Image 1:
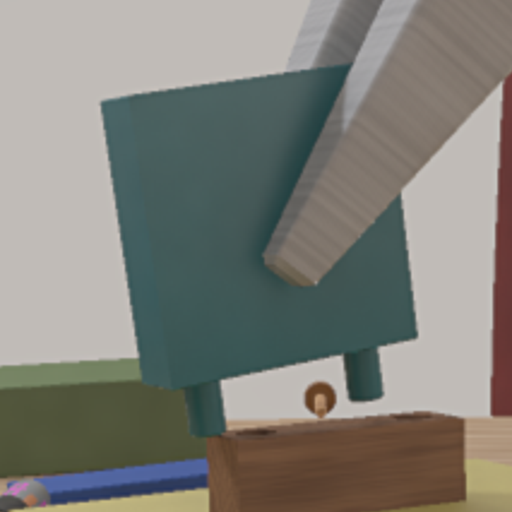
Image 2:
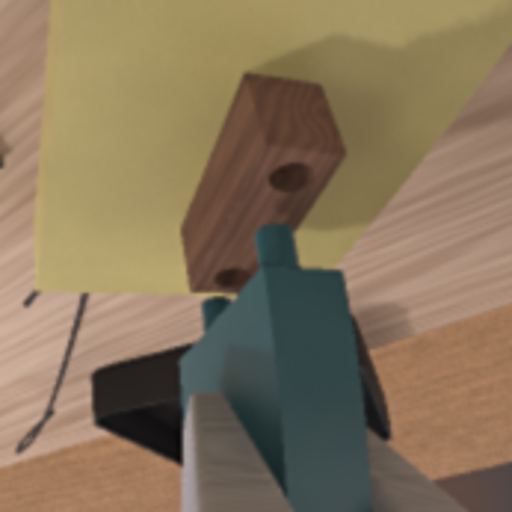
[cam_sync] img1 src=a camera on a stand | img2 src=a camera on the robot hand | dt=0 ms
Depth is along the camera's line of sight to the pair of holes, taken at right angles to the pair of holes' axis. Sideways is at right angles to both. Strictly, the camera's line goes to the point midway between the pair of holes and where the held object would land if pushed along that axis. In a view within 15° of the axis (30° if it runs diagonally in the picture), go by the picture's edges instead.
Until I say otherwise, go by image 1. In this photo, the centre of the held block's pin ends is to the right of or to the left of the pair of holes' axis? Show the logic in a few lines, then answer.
Tip at (289, 416), pair of holes at (336, 424)
Gap along the axis ≈ 2.8 mm
Pushed straight in, it lands at (289, 428)
Its miss has a component of 46.9 px to the left
Scale that way ≈ 4.37 px/mm
Offset = 46.9 / 4.37 = 10.7 mm
=> left

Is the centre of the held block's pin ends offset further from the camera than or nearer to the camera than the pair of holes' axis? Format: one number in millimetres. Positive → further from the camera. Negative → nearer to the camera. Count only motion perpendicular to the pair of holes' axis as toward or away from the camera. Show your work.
Image 1: tip at (289, 416), pair of holes at (336, 424)
Image 2: tip at (242, 270), pair of holes at (259, 233)
Let g be the gap along the axis, d the offset away from image 1's camera, and s the offset to the right in image 1
s ≈ -10.7 mm
In image 1 it looks 2.2 mm out along the axis: 0.99 g + 0.13 d = 2.2
In image 2 it looks -5.8 mm across the axis (right is positive): -0.6 d + 0.8 s = -5.8
Solving: g = 2.8 mm, d = -4.6 mm
=> -4.6

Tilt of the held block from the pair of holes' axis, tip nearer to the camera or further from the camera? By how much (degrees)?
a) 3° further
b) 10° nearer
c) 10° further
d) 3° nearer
a

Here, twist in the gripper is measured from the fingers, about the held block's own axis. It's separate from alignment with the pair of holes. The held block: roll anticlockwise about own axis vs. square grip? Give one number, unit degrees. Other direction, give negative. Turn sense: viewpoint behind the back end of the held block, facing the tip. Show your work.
Across its tip, its midline runs from (192, 438) to (381, 395)
Square in the fingers, that would run from (192, 438) to (381, 395)
So it's rolled about 0°
=> 0

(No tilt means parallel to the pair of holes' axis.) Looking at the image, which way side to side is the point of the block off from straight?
Right

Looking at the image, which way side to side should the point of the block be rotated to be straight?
Left

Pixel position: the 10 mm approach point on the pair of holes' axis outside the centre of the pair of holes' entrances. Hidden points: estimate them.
(334, 381)

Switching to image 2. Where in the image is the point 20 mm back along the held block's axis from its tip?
(252, 351)

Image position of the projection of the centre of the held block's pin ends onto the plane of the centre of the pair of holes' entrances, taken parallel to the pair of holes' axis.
(240, 259)

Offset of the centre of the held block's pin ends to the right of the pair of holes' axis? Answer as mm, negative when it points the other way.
-5.6

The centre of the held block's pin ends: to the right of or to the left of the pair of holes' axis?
left
